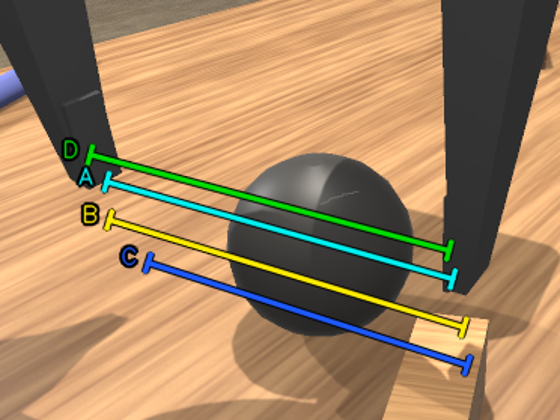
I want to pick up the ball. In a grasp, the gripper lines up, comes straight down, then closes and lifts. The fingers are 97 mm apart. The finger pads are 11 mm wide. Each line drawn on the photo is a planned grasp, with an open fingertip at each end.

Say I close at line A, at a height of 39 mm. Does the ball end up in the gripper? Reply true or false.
false
